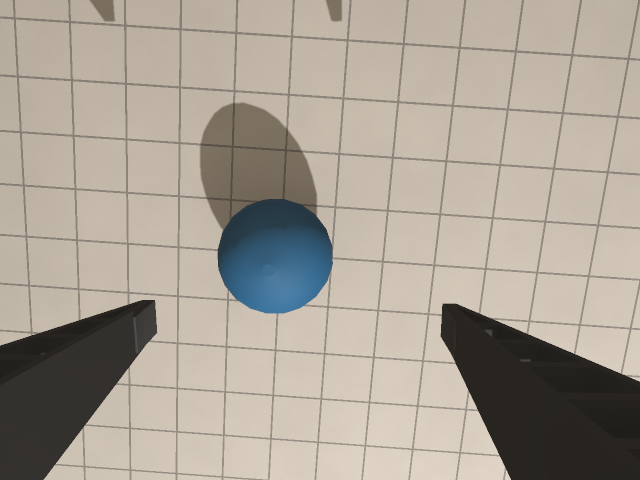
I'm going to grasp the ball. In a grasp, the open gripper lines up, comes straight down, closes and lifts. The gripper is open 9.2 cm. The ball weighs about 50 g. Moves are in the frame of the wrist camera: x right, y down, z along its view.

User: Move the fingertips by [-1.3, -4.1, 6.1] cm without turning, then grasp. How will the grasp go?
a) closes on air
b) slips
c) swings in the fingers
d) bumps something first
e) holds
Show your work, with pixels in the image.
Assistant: Open fingertips: [175, 205] and [377, 206]
Their height above the table: 3.3 cm
Way in: clear.
The fingers overlap it by 1.3 cm from their tips.
They meet a corner or a slope.
That's too steep for friction to hold.
Answer: b
